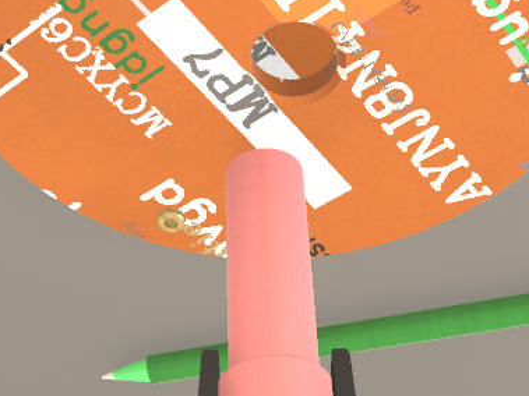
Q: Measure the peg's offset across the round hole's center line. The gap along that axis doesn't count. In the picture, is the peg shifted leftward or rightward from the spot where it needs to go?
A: It's shifted leftward.
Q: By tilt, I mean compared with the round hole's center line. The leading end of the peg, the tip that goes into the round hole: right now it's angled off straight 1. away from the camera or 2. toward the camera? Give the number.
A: 2
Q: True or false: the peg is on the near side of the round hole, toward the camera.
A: False
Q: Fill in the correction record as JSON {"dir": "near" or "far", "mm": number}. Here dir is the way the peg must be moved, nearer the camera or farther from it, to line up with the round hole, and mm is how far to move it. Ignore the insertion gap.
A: {"dir": "near", "mm": 15.3}
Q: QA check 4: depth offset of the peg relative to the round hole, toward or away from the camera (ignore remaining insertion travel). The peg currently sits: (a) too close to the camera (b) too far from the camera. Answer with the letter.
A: b
